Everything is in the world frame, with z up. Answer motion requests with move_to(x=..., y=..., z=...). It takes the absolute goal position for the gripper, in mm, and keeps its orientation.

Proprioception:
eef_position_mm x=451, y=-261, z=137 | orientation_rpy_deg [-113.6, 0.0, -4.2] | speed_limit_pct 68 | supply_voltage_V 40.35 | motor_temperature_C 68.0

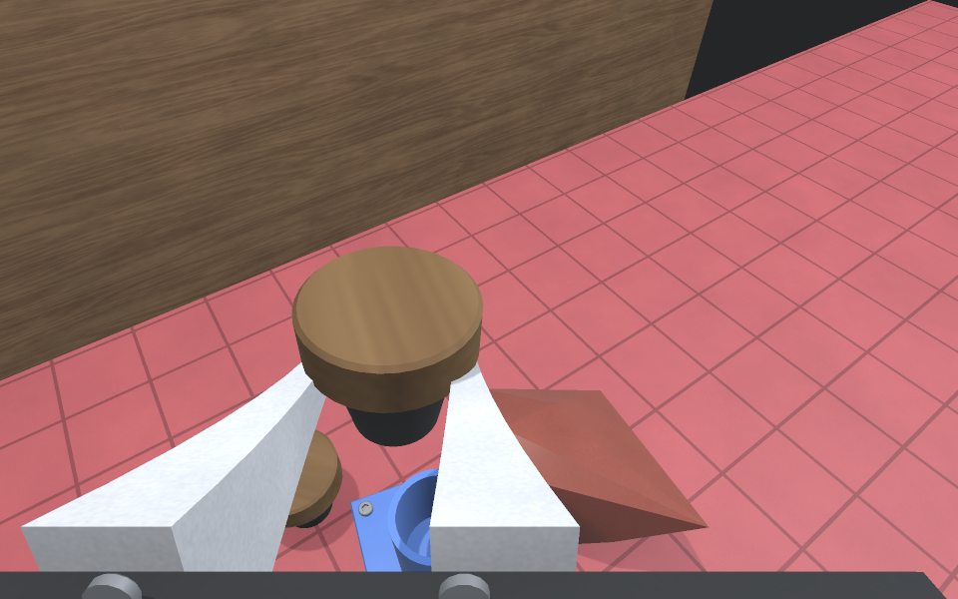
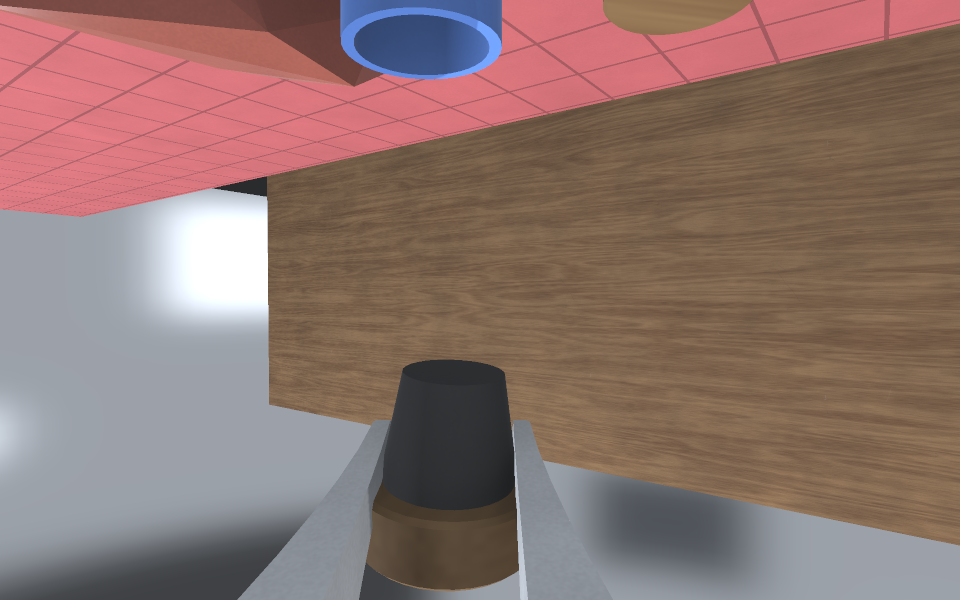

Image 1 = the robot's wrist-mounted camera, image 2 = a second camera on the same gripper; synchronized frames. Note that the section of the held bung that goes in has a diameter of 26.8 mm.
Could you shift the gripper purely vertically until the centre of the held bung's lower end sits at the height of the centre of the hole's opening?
move_to(x=451, y=-261, z=72)

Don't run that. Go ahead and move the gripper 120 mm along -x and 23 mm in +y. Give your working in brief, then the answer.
Now at x=451, y=-261, z=137
Move by x=-120, y=23, z=0
x: 451 - 120 = 331
y: -261 + 23 = -238
z: 137 + 0 = 137
=> move_to(x=331, y=-238, z=137)
